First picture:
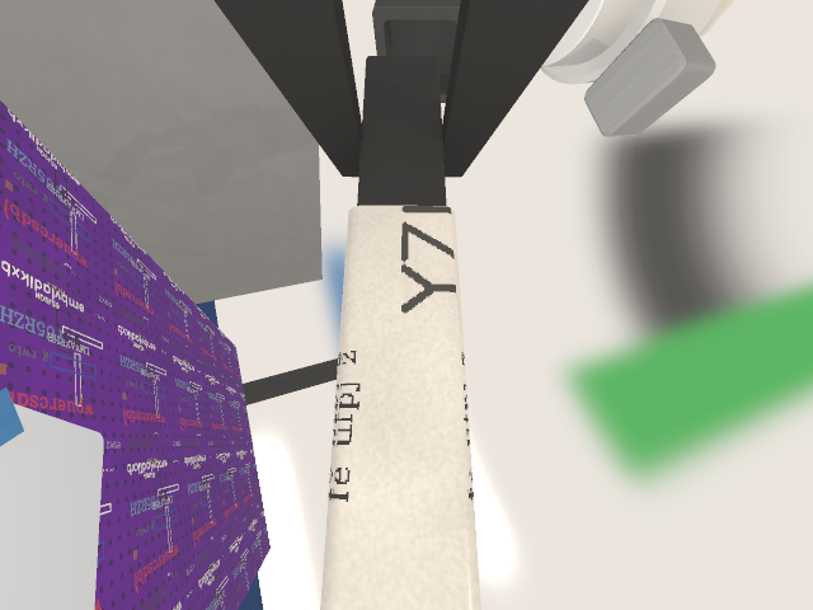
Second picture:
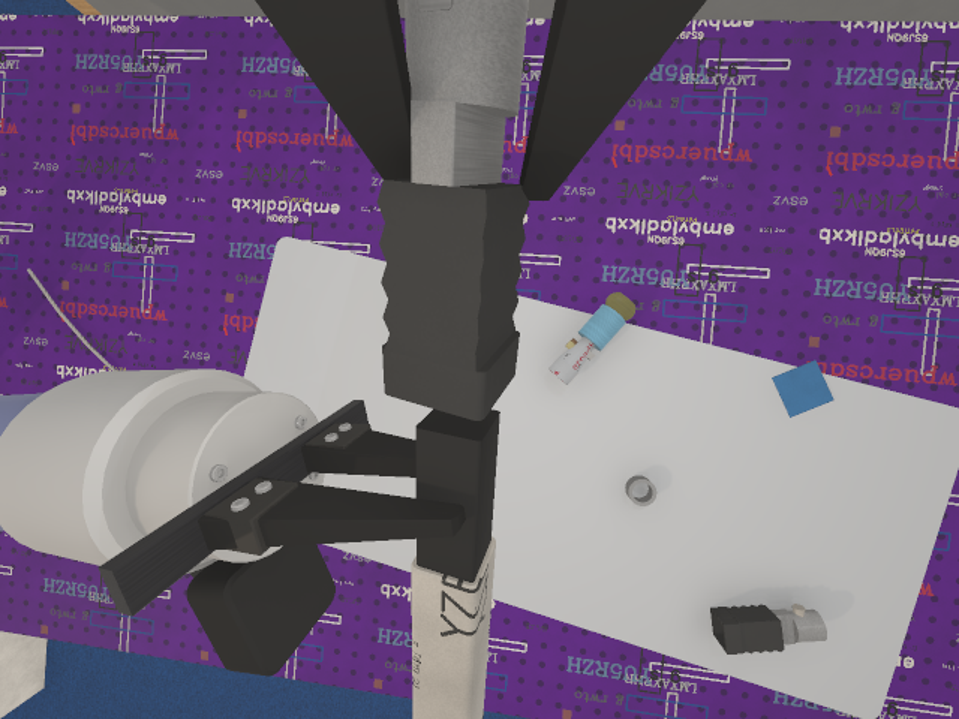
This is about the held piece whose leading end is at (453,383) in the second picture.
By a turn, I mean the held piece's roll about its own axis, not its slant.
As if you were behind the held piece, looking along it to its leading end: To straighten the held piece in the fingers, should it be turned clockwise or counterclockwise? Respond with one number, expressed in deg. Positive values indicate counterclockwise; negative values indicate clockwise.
23
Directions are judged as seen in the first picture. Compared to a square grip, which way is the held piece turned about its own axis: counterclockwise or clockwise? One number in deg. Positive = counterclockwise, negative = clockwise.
23
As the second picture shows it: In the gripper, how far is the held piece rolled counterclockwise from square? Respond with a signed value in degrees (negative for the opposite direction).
-23
